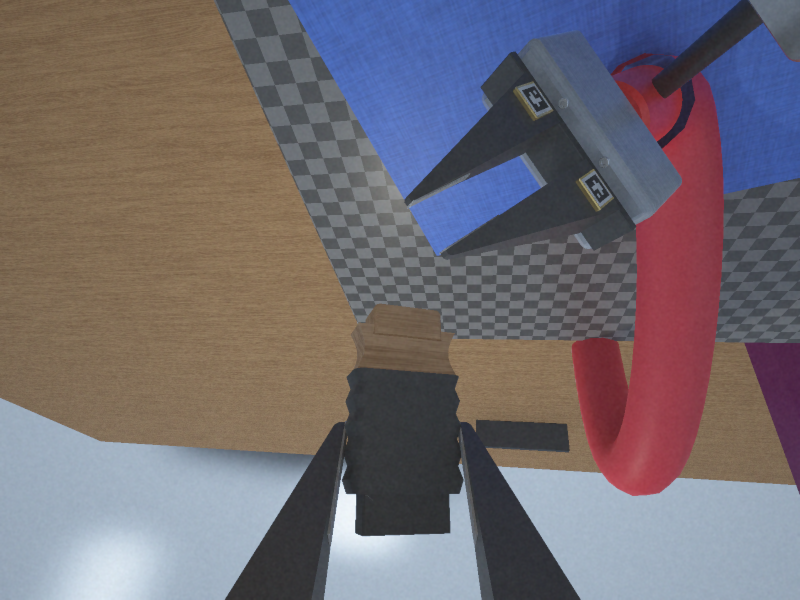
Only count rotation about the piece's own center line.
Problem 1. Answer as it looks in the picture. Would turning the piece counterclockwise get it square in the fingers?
yes
